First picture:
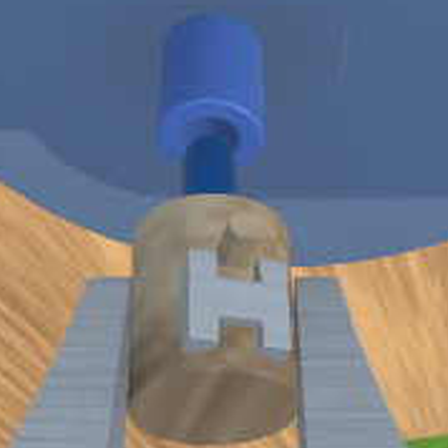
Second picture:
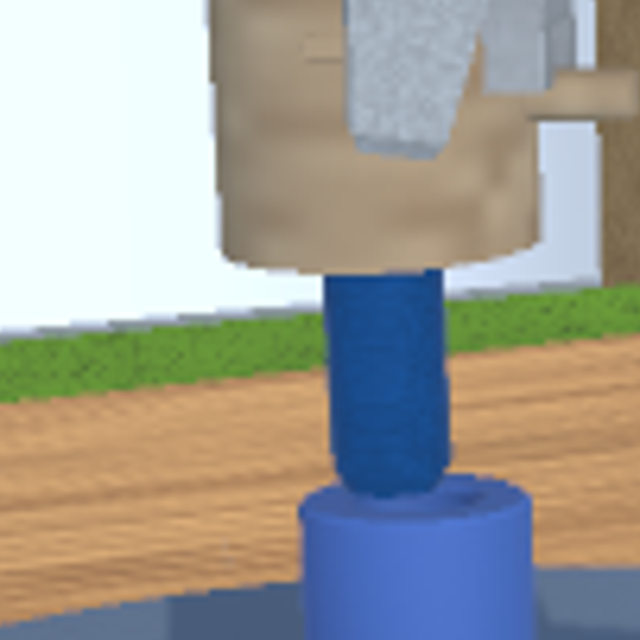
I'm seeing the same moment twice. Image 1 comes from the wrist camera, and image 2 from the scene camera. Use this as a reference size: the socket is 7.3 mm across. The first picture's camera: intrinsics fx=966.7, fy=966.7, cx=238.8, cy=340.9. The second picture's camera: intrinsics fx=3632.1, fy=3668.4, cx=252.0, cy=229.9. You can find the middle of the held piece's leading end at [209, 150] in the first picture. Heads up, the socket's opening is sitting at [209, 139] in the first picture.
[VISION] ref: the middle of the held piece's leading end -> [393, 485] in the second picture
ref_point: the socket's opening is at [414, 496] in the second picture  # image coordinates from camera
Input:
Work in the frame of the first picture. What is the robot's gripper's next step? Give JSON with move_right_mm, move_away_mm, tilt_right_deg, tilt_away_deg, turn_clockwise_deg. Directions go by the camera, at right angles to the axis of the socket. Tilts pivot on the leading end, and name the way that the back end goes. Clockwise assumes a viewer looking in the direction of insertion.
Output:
{"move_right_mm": 0.0, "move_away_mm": -1.3, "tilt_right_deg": -2, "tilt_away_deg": -1, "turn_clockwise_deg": 0}

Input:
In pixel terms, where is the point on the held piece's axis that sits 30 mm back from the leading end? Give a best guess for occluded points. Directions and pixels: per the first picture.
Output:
[212, 356]

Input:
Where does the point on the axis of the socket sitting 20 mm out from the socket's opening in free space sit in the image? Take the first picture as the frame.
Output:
[206, 268]

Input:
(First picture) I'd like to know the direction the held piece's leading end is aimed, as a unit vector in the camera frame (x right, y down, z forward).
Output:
[-0.03, -0.87, 0.50]

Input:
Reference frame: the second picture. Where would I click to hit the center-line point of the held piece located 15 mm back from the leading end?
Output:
[380, 231]

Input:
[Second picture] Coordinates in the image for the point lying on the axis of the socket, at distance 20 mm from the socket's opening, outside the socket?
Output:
[404, 155]

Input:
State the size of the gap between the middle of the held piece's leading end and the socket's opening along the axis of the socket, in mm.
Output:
0.7 mm

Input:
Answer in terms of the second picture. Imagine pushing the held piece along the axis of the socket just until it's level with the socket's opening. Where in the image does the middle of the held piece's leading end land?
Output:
[393, 497]

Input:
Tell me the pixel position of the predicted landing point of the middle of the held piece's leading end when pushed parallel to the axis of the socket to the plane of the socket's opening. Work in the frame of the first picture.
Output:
[209, 146]
